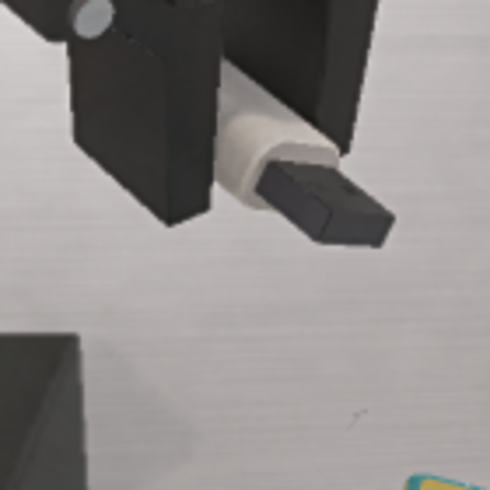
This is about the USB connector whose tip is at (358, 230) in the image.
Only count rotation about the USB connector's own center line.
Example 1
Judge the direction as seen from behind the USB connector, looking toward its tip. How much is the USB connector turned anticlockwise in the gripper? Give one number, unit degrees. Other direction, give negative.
+27

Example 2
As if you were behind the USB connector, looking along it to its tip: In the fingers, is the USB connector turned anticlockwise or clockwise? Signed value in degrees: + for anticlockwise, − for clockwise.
+27

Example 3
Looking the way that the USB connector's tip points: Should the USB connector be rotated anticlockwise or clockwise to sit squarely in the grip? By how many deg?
27 degrees clockwise
